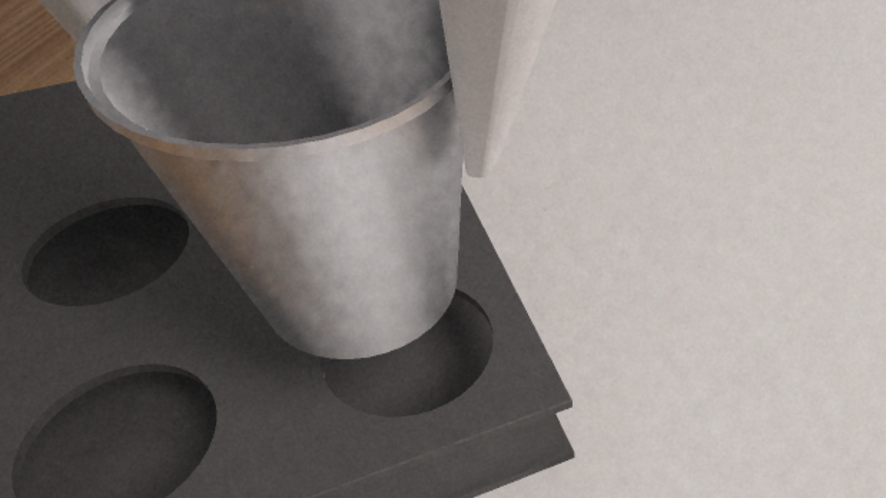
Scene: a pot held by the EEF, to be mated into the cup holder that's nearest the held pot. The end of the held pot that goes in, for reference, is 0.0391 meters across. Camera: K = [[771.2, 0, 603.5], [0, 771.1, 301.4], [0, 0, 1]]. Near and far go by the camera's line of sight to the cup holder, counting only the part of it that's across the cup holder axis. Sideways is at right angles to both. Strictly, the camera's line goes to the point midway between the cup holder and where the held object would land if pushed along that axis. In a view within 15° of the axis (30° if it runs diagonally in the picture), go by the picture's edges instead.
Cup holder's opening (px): (407,344)
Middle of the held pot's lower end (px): (362,282)
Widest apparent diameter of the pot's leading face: 195 px
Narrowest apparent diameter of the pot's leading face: 137 px
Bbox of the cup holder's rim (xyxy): [320, 282, 493, 416]
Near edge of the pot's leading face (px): (383,353)
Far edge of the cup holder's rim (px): (388,286)
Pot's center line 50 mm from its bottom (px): (299,75)
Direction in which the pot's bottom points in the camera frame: [-0.04, 0.64, 0.77]
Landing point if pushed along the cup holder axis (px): (389,364)
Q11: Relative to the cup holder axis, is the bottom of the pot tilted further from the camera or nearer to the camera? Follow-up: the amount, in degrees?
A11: Further, 2 deg
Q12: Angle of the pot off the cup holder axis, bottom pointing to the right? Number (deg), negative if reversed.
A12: -1
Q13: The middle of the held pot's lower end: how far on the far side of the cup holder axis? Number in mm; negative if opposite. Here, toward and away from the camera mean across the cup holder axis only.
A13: -4.1
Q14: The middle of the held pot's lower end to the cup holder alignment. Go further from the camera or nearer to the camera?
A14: Further
